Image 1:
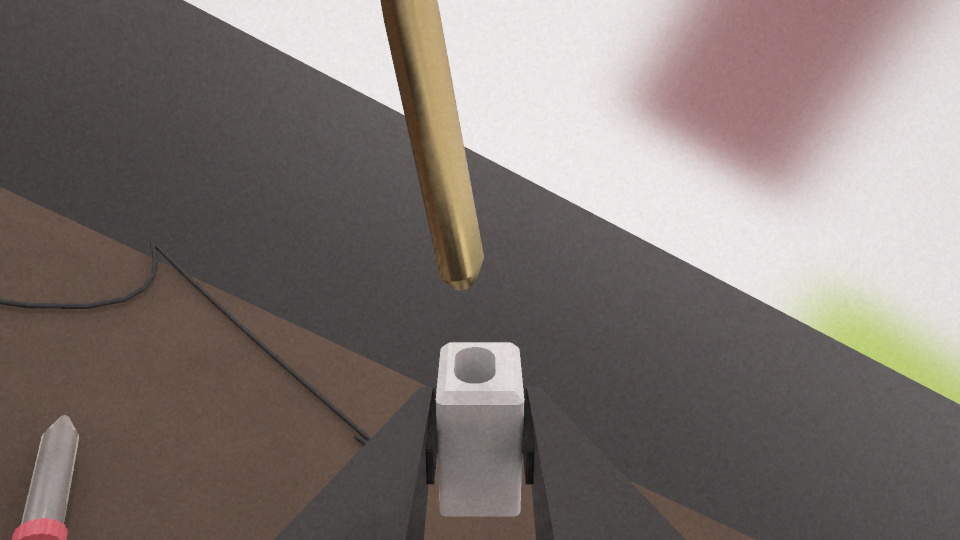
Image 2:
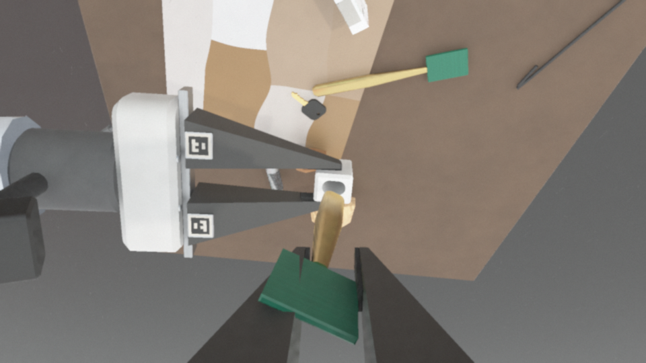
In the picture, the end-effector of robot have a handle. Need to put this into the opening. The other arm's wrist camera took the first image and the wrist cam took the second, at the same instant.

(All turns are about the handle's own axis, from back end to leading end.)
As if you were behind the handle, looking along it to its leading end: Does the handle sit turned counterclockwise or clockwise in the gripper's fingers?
Clockwise
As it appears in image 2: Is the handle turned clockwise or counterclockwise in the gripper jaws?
Clockwise
